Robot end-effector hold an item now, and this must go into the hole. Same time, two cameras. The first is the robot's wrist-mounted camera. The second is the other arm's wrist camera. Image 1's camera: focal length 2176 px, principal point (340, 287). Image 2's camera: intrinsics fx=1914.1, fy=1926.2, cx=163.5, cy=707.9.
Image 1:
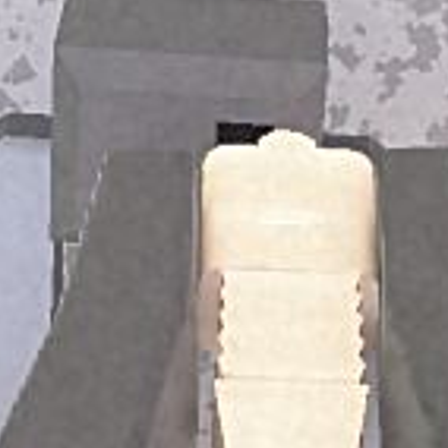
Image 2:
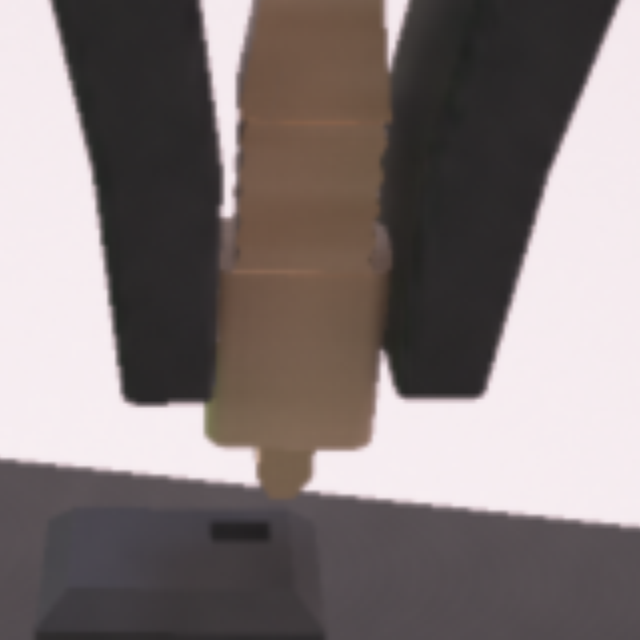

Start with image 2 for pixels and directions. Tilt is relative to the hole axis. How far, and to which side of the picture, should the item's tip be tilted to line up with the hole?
2° to the right

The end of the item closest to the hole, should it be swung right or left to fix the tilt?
It should be swung right.

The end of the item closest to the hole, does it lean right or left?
It leans left.

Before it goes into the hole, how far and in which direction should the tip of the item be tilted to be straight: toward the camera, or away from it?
9° toward the camera

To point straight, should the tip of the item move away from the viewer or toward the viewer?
toward

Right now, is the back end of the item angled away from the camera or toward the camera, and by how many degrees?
Toward the camera, 9 degrees

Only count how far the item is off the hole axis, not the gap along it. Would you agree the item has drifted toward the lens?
No

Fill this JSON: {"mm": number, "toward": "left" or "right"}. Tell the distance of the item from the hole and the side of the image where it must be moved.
{"mm": 3.1, "toward": "left"}

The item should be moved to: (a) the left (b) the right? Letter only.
a

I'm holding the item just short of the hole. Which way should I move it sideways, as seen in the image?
Left.
